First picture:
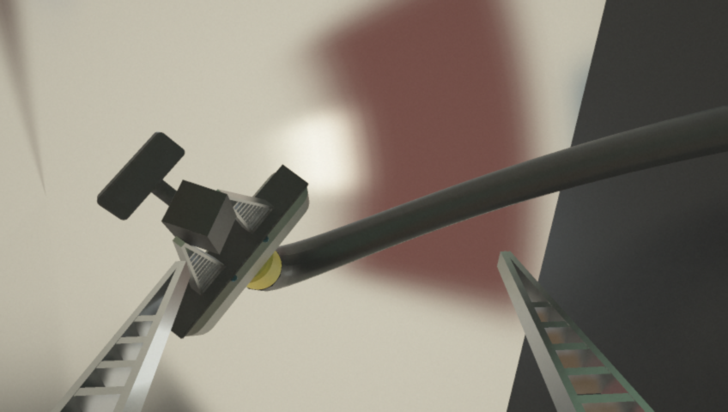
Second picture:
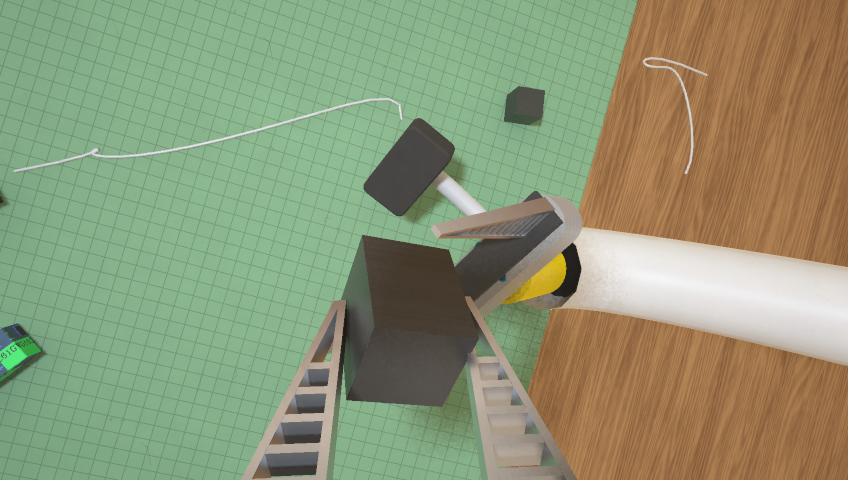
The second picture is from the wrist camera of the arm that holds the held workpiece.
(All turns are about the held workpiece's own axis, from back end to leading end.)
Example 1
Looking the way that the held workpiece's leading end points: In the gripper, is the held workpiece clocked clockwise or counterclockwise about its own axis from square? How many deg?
clockwise, 19°
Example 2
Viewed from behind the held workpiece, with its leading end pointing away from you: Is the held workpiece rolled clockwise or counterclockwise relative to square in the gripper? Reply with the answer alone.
clockwise
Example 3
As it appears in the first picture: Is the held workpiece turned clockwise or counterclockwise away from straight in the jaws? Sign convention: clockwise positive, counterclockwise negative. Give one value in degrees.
-19
